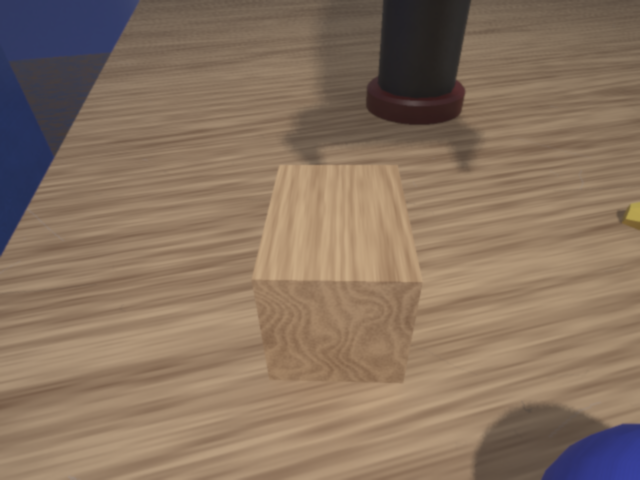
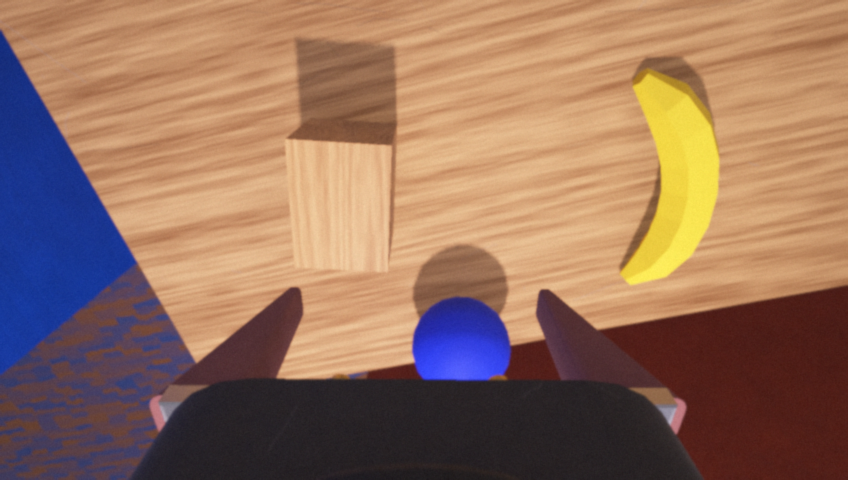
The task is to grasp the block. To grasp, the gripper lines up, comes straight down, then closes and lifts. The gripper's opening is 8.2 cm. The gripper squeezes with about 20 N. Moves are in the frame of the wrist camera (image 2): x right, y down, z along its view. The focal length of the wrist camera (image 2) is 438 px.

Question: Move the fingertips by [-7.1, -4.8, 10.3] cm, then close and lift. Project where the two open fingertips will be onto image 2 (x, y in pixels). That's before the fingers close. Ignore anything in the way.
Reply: [229, 194] and [370, 195]

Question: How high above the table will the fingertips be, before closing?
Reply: 3.8 cm

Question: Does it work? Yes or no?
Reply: No

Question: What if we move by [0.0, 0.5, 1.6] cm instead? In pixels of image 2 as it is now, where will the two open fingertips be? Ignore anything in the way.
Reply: [313, 307] and [525, 309]

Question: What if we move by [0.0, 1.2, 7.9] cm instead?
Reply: [344, 302] and [498, 304]

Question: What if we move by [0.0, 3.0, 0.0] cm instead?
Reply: [302, 385] and [537, 386]

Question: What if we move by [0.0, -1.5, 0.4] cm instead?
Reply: [305, 256] and [534, 258]

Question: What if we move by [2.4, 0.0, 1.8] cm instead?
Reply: [376, 294] and [585, 295]

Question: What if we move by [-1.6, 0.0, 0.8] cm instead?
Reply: [263, 297] and [487, 299]

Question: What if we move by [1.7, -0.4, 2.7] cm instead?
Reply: [362, 282] and [561, 283]

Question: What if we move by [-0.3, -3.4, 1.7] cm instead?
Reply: [307, 206] and [517, 207]
